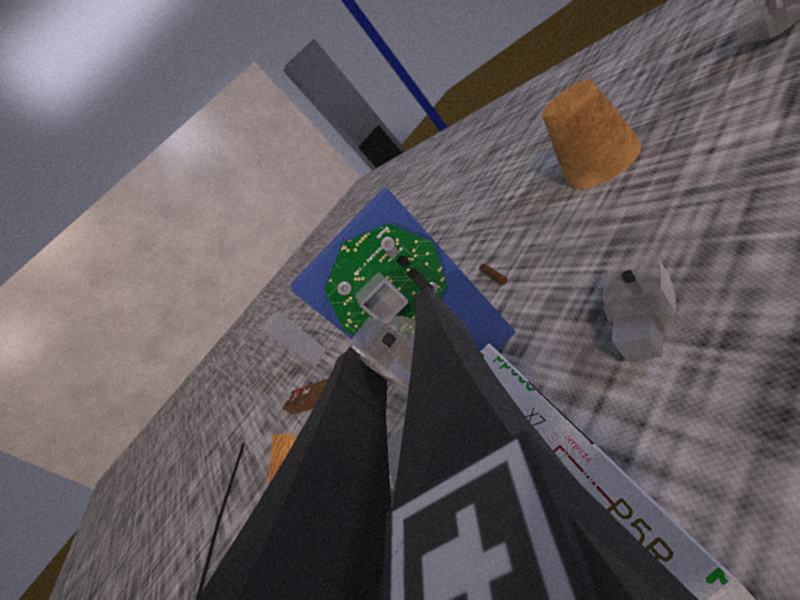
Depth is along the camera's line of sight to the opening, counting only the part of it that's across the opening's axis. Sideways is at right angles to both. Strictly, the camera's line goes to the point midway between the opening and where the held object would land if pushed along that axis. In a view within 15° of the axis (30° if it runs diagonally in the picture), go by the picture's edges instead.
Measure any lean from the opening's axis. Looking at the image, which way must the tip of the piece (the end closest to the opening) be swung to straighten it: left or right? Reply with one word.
right
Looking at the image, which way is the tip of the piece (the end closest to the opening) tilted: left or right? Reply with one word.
left
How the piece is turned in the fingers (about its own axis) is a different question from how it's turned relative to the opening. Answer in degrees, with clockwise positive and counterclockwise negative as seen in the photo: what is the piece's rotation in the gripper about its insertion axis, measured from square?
+4.1°
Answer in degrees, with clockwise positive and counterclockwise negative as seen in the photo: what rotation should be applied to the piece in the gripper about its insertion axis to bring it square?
-4.1°
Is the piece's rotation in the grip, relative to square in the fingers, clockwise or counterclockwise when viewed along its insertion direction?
Clockwise
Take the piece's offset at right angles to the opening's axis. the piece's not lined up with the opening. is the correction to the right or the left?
to the right
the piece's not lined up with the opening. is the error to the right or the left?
to the left
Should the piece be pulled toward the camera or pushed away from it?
pulled
